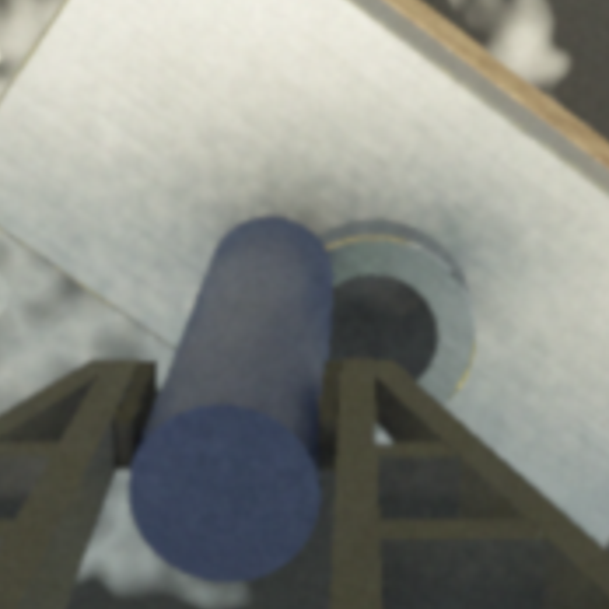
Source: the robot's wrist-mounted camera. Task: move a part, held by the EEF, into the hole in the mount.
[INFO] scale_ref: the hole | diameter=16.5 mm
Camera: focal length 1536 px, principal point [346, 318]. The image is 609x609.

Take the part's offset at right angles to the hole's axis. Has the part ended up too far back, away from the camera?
No
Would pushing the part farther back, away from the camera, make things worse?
No
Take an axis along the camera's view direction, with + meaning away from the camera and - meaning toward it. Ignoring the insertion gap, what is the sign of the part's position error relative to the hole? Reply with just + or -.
-
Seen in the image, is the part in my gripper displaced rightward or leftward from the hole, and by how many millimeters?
Leftward, 14 mm
